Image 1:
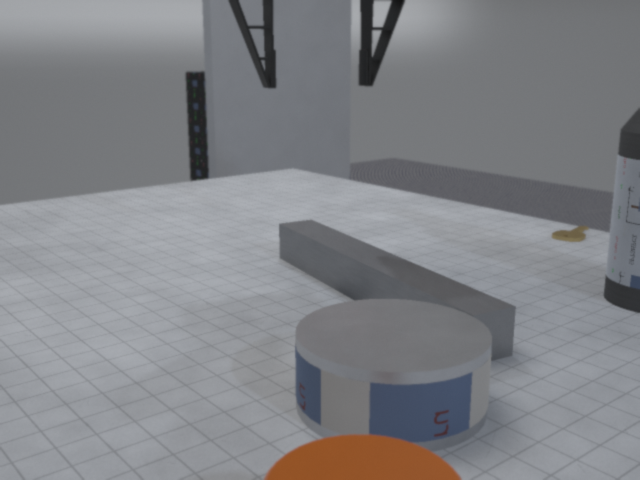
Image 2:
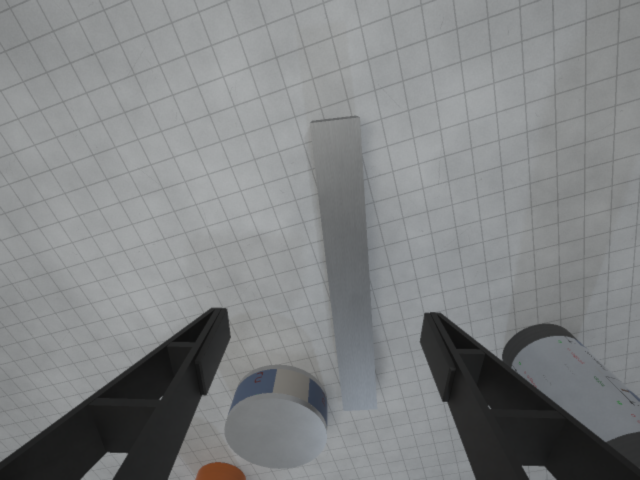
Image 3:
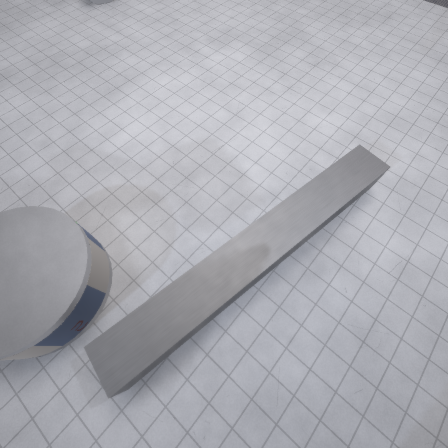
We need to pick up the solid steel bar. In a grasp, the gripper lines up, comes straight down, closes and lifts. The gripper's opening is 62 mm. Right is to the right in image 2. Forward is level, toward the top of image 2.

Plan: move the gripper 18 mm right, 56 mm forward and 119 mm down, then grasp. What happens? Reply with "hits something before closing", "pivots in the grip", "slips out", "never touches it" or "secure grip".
pivots in the grip
